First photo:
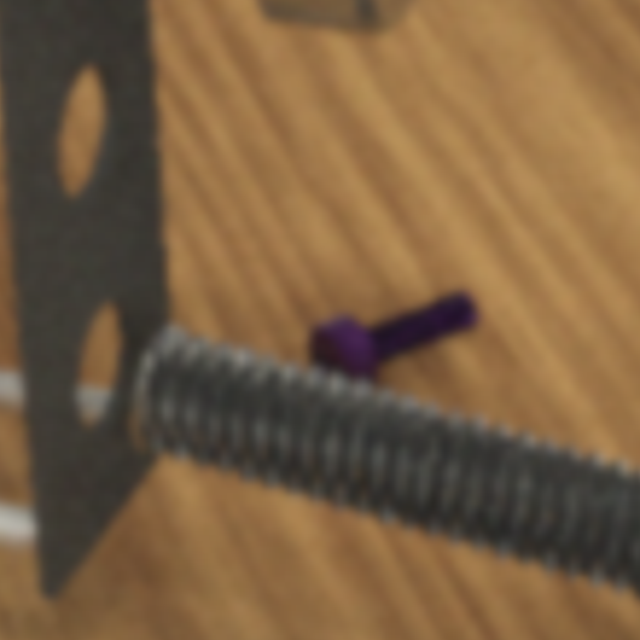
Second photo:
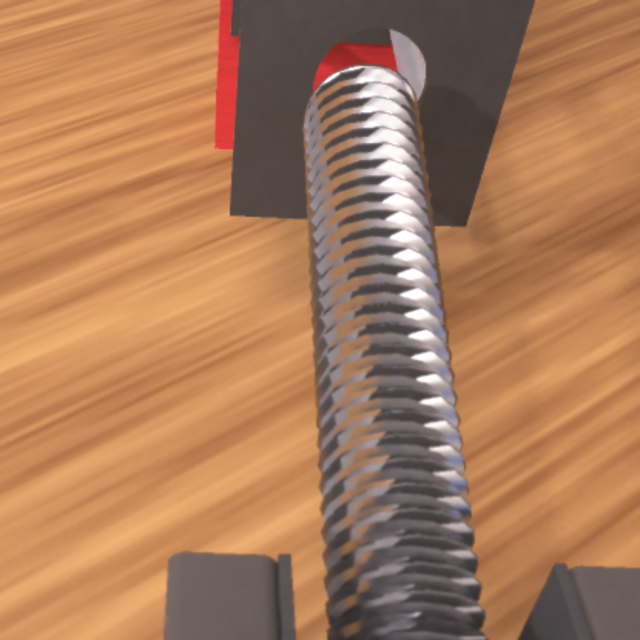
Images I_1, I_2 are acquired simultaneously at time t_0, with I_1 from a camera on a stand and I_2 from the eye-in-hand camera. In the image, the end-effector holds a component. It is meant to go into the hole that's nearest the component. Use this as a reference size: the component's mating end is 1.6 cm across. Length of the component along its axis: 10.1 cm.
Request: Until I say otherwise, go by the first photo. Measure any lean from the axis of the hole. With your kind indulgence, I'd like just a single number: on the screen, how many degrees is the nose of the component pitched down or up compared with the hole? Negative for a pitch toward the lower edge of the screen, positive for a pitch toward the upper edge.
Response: +7°
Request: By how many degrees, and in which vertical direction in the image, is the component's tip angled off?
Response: 7° up
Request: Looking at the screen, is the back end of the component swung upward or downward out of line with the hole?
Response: downward
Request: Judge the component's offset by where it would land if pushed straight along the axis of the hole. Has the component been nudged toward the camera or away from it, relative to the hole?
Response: Toward it
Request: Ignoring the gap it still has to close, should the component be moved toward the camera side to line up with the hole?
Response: No
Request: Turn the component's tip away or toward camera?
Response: away
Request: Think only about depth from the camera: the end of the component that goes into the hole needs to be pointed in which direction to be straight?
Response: Away from the camera
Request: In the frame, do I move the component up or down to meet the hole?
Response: up
